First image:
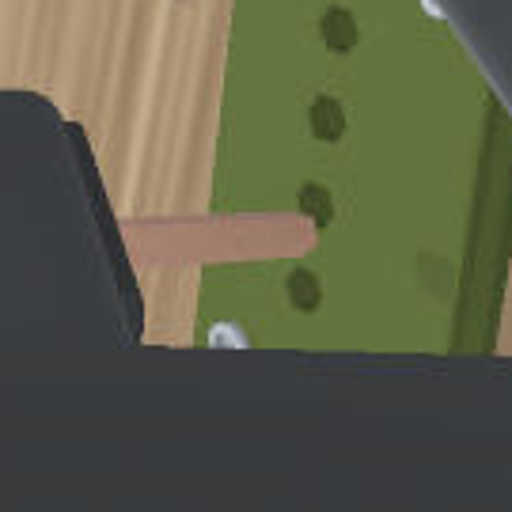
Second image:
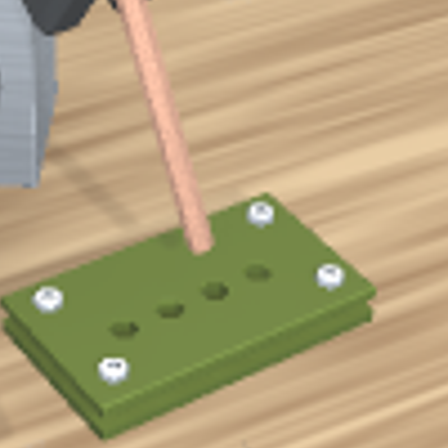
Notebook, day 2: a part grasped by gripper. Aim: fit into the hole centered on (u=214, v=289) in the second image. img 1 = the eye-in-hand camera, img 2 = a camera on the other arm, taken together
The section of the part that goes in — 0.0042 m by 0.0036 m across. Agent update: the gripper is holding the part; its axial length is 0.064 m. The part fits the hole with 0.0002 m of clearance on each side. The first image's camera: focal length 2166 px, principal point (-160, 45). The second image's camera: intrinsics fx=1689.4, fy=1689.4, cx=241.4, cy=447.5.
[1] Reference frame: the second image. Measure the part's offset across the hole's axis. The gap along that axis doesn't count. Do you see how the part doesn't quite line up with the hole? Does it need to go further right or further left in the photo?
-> It needs to go further right.
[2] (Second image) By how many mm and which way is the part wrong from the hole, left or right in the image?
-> 2.5 mm left
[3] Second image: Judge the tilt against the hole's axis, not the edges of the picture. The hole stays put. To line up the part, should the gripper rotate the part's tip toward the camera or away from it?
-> Rotate the tip 2° toward the camera.
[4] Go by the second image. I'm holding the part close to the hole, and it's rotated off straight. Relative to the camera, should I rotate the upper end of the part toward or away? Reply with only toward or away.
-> away
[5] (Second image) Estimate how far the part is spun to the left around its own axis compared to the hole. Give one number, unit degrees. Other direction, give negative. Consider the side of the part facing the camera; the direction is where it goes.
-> -2
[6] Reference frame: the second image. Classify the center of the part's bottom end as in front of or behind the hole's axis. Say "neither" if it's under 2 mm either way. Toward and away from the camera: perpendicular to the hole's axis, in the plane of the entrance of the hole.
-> Behind
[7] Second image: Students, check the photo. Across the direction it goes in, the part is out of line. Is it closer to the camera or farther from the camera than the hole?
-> Farther
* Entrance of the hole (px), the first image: (313, 206)
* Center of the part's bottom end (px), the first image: (300, 233)
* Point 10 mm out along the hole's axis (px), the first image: (237, 226)
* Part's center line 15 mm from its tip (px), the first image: (204, 239)
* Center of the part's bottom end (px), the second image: (201, 246)
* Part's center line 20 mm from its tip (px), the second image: (172, 145)
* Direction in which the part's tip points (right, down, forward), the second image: [0.20, 0.67, 0.71]
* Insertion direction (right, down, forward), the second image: [-0.06, 0.70, 0.71]
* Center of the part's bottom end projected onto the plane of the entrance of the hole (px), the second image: (199, 276)
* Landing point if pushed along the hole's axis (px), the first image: (346, 221)
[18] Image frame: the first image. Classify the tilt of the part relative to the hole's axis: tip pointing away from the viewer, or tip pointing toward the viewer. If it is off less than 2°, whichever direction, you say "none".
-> Away
